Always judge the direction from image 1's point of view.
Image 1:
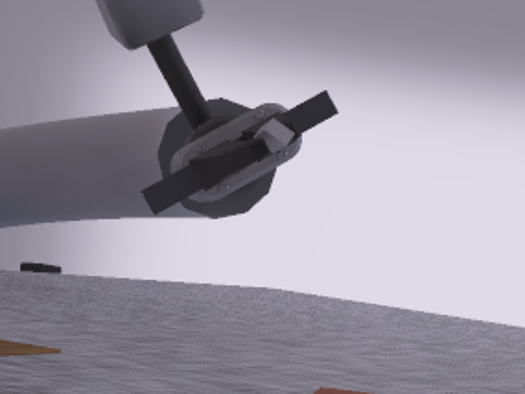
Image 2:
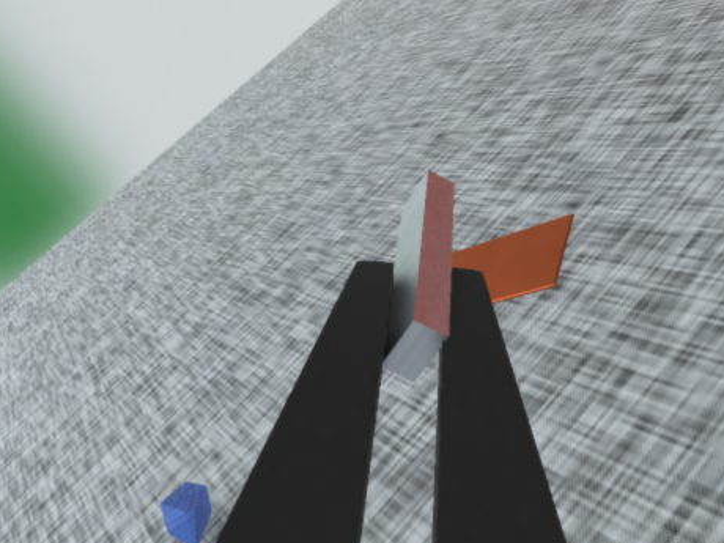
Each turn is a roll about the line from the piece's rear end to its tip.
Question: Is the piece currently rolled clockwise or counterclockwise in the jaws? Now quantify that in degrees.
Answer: 25° counterclockwise
